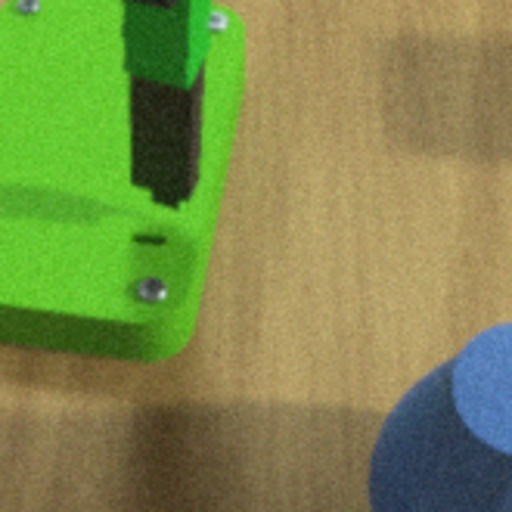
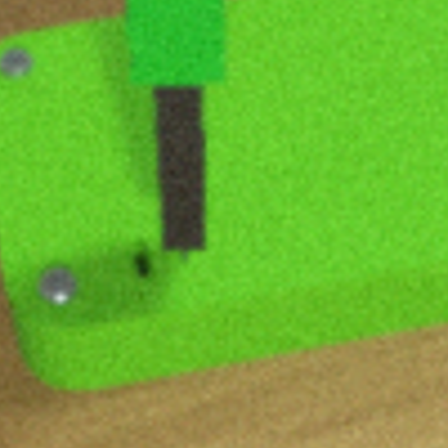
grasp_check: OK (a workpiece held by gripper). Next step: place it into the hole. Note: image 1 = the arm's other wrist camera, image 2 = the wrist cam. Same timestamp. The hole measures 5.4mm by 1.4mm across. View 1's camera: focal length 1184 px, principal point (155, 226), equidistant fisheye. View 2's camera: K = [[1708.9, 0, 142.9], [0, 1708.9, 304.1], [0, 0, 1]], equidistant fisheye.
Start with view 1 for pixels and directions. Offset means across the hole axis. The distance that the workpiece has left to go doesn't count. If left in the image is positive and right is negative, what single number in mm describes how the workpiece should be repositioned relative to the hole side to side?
+3 mm

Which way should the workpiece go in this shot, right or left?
It should go left.

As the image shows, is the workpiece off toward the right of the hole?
Yes

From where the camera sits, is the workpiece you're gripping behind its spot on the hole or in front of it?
Behind

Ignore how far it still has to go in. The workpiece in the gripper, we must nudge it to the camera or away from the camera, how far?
To the camera, 4 mm.

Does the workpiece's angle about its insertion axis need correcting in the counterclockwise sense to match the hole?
Yes.

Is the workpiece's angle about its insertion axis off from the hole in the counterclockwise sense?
No.

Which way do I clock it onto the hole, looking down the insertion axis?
Counterclockwise

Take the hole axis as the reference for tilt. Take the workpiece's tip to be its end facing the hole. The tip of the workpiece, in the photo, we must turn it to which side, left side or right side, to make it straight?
right

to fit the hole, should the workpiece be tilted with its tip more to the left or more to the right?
right

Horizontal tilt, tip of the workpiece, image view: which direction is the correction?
Right
